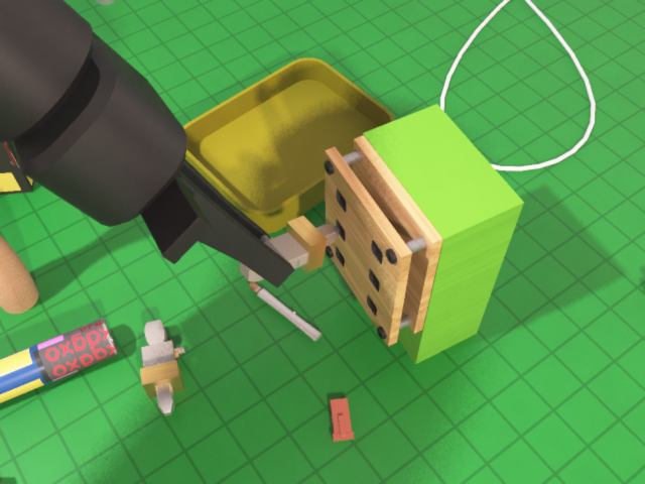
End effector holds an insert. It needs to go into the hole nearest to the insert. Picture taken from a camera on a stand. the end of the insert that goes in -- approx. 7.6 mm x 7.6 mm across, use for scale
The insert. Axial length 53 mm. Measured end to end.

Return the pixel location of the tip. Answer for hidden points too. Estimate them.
(337, 230)
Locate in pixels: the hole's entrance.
(340, 230)
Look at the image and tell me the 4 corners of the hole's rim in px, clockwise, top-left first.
(336, 218), (345, 231), (344, 242), (336, 229)
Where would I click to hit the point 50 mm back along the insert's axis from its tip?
(249, 268)
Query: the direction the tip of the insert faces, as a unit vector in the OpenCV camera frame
[0.78, -0.35, 0.51]
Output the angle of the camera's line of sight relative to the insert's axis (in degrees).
58°
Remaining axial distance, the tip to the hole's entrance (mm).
1 mm
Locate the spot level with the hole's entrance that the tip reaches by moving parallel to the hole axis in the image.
(338, 229)
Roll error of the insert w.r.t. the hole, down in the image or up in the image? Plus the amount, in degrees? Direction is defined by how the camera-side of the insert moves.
Unclear from this view: probably between 9° up and 21° down. I'd look again from closer, or from another side.
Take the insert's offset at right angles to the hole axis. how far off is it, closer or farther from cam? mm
farther, 3 mm
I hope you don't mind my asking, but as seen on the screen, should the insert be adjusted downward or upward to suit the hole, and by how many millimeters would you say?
Downward, 1 mm
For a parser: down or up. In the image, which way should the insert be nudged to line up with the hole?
down
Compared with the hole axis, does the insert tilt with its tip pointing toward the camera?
no
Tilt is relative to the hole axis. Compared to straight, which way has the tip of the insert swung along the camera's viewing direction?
Away from the camera
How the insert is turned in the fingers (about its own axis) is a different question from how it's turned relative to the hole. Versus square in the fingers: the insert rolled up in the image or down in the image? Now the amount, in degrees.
Can't tell exactly from this view: somewhere between 11° up and 20° down. I'd look again from closer, or from another side.
